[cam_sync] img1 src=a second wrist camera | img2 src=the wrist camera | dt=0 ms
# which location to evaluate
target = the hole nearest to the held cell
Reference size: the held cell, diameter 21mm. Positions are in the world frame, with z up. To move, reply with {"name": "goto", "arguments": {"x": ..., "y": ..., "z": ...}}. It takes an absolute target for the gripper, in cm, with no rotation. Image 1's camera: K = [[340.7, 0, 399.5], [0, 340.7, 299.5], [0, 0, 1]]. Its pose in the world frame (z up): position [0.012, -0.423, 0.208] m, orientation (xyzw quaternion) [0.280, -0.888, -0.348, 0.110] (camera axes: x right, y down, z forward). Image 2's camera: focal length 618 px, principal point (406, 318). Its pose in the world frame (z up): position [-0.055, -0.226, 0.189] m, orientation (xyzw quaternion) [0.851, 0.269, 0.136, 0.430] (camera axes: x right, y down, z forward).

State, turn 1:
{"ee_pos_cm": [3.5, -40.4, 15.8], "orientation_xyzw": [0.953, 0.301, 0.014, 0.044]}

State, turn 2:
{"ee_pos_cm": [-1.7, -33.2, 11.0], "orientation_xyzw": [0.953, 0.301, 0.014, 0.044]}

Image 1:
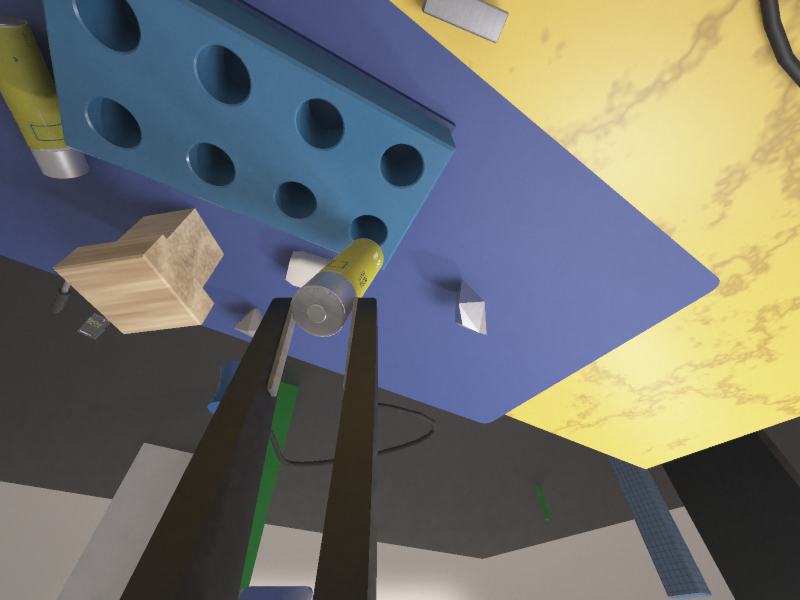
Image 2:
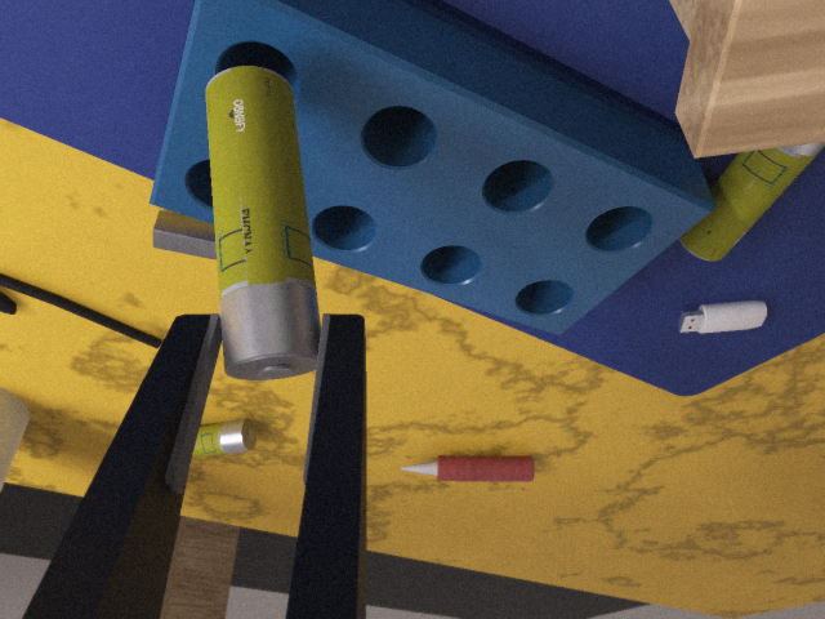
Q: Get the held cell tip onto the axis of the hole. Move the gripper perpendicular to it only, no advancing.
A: {"name": "goto", "arguments": {"x": -1.4, "y": -33.8, "z": 11.0}}
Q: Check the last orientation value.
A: [0.953, 0.301, 0.014, 0.044]
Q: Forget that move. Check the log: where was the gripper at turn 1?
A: [3.5, -40.4, 15.8]
